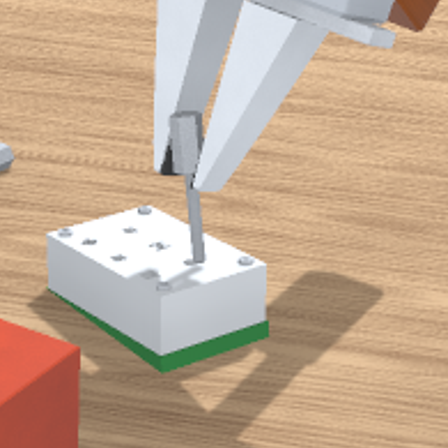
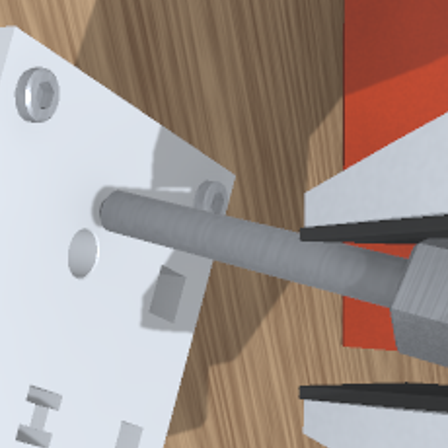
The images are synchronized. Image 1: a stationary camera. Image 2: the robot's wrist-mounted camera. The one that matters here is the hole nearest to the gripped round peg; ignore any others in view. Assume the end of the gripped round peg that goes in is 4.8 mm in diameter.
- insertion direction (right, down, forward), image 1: [0.02, 0.91, 0.41]
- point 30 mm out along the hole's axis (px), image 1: (190, 187)
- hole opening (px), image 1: (190, 262)
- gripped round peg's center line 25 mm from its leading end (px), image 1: (193, 198)
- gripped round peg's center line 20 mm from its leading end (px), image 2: (266, 249)
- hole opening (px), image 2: (83, 253)
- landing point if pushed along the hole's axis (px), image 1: (199, 266)
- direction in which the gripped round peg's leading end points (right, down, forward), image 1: [0.11, 0.95, 0.31]
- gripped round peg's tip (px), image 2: (108, 209)
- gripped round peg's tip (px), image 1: (199, 262)
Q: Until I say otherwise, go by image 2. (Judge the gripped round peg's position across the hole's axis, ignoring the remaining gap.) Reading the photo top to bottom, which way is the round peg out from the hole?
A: Toward the top
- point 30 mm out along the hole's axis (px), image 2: (343, 284)
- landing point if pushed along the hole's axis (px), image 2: (95, 208)
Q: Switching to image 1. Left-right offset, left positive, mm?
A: -3.4 mm
